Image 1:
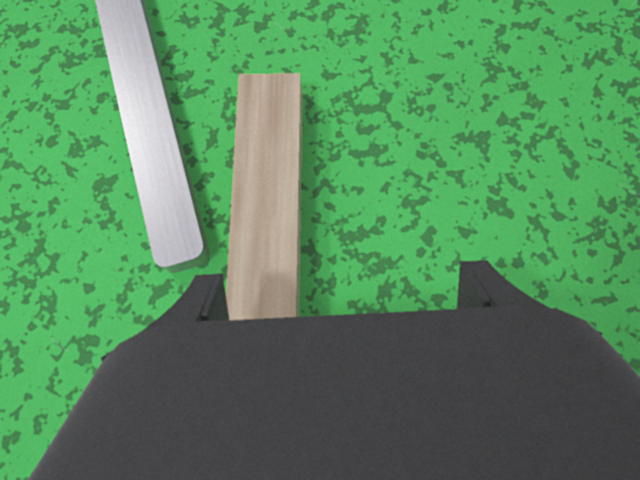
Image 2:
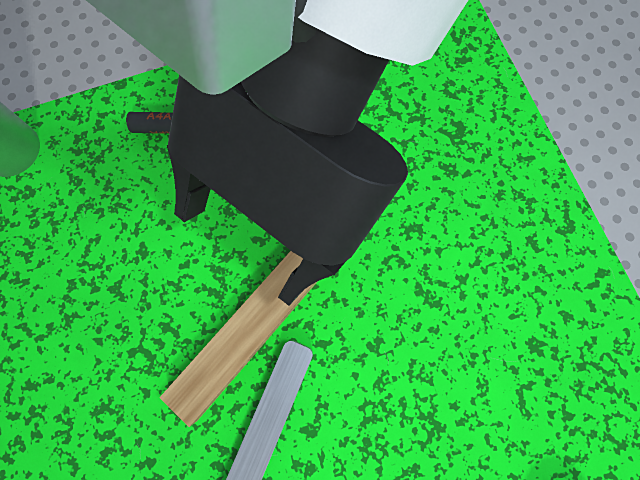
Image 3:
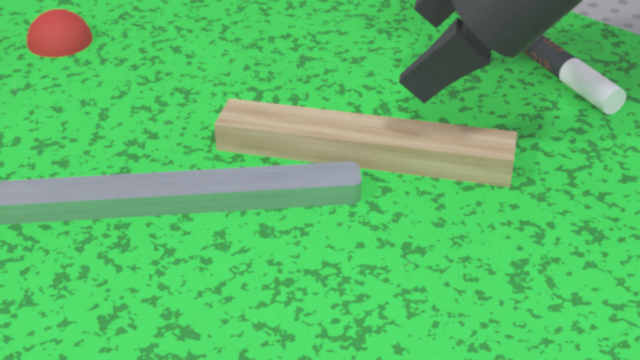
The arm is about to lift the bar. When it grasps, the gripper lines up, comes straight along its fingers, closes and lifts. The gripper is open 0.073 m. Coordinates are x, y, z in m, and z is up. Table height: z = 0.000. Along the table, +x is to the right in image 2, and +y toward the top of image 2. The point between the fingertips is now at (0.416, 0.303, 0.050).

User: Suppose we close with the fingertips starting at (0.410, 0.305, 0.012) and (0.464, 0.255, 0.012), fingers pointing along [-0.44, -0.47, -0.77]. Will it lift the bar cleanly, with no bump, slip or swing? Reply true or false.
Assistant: true
